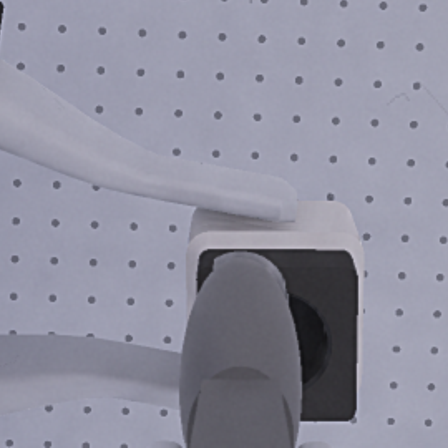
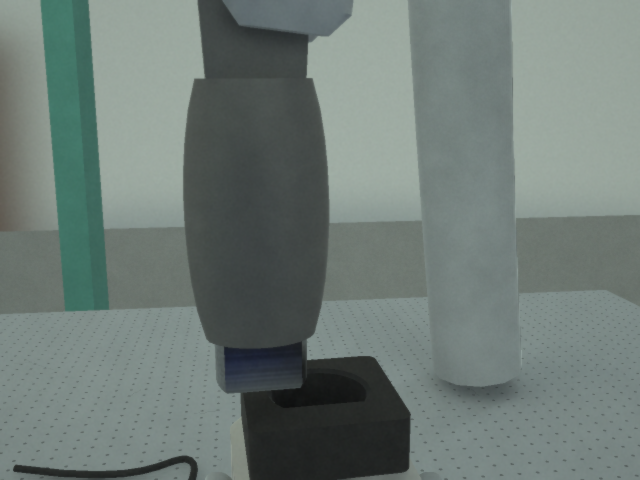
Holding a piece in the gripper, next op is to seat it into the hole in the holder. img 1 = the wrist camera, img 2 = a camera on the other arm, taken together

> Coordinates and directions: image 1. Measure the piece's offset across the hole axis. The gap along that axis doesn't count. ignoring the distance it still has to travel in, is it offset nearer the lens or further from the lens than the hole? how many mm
nearer the lens, 7 mm
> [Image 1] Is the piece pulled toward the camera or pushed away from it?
pulled
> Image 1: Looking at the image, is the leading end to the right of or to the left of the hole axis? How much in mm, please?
left, 4 mm
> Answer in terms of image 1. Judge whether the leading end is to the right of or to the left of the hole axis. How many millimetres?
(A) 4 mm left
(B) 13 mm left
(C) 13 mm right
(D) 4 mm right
A
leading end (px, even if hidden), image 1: (240, 294)
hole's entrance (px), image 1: (276, 345)
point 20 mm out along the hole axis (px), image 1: (283, 429)
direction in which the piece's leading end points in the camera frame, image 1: [0.00, -0.13, 0.99]
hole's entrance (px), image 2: (318, 389)
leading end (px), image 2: (262, 380)
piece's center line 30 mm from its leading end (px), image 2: (254, 100)
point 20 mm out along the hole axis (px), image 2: (317, 223)
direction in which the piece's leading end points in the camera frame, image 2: [0.00, 0.97, 0.23]
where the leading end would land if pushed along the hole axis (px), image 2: (262, 410)
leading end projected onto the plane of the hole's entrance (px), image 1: (240, 283)
